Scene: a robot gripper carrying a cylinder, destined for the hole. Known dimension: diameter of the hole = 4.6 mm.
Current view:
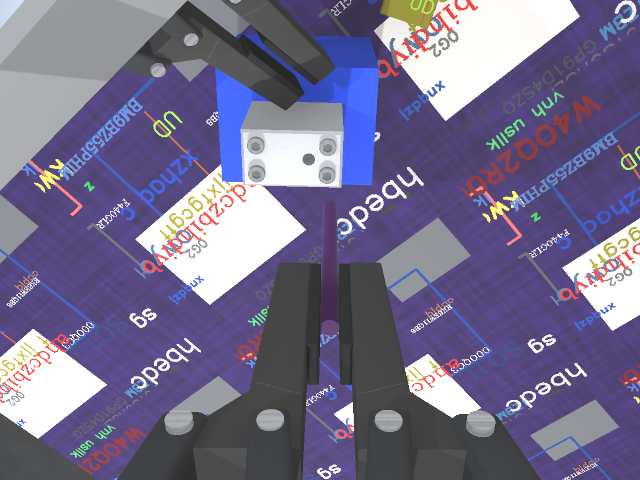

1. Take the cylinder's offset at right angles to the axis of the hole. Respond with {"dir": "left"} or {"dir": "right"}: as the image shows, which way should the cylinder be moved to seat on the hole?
{"dir": "left"}

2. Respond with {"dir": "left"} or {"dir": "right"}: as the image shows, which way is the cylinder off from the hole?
{"dir": "right"}

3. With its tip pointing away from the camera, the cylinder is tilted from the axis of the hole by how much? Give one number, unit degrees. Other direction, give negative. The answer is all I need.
0

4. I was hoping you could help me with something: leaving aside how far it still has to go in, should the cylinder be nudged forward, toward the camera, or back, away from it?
forward

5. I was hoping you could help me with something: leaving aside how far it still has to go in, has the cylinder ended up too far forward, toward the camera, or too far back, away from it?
back
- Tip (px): (330, 206)
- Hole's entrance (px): (308, 159)
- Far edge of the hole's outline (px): (308, 165)
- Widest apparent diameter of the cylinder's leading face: 14 px
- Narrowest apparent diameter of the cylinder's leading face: 12 px
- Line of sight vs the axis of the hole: 21°
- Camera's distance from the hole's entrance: 22.9 cm
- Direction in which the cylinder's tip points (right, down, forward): [0.01, -0.47, 0.88]
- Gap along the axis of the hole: 33.8 mm
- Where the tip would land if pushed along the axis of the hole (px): (330, 167)
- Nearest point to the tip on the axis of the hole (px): (305, 197)
